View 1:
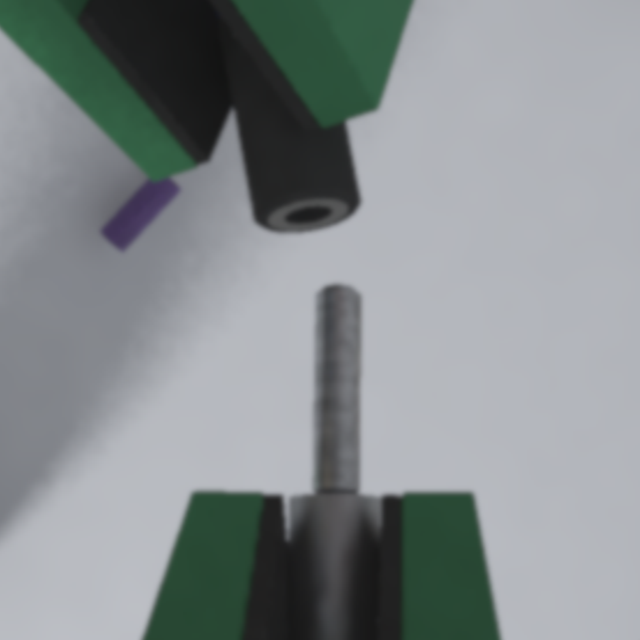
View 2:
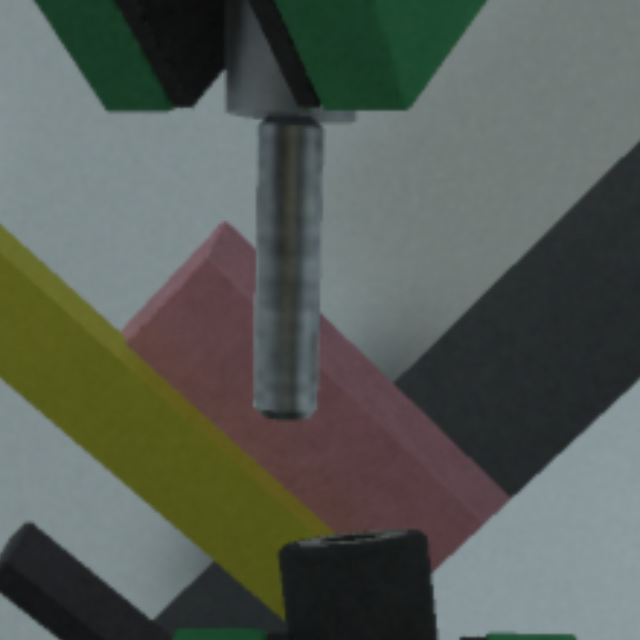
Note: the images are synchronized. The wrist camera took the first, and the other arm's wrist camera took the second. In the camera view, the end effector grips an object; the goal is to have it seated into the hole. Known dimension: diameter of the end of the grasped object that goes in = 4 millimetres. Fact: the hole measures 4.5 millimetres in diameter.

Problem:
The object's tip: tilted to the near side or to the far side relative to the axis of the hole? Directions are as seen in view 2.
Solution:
Far side
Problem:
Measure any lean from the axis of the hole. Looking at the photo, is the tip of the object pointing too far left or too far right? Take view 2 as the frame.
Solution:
It's pointing too far left.
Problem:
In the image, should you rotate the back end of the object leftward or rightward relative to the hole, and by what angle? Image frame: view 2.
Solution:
Leftward, 7.9°
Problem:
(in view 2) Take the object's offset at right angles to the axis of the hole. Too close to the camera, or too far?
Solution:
Too close.
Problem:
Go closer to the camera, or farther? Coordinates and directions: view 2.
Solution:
Farther.
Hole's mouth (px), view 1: (308, 214)
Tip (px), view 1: (338, 289)
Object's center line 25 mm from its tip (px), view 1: (335, 582)
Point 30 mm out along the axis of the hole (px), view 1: (369, 543)
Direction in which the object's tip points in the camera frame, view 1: [0.00, -0.99, 0.14]
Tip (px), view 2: (285, 417)
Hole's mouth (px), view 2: (352, 538)
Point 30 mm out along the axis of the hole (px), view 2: (299, 63)
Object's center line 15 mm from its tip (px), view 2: (290, 169)
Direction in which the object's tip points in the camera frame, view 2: [-0.06, 0.96, 0.26]
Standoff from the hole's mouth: 8 mm
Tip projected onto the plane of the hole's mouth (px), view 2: (300, 546)
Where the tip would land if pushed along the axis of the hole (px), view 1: (321, 197)
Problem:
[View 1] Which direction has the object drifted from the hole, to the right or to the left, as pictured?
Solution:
It has drifted to the right.
